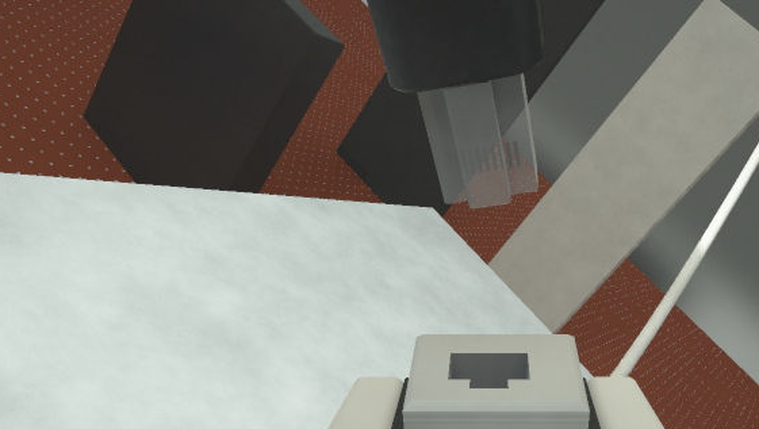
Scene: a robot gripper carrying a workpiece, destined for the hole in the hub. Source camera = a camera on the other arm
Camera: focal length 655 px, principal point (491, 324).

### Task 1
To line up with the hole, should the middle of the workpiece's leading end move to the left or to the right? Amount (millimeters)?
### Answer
0.5 mm left

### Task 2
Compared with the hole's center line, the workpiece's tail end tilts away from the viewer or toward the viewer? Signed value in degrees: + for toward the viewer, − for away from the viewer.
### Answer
+8

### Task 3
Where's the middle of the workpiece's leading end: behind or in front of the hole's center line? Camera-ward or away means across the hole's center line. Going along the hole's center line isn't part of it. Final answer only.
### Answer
In front

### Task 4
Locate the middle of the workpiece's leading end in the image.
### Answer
(492, 186)

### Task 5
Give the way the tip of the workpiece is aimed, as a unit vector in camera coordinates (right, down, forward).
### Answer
[0.18, 0.77, 0.62]

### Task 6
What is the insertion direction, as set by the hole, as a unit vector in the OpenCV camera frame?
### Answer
[0.00, 0.86, 0.51]

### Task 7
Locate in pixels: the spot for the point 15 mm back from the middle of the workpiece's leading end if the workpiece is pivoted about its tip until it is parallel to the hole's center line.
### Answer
(492, 59)

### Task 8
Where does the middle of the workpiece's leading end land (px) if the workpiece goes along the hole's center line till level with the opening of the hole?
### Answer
(492, 379)
